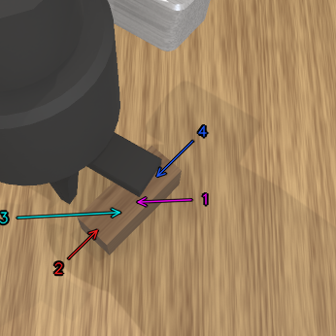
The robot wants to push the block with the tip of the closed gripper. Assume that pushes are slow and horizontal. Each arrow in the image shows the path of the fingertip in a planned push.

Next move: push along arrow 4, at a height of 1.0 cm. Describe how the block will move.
It slides along with almost no turn.
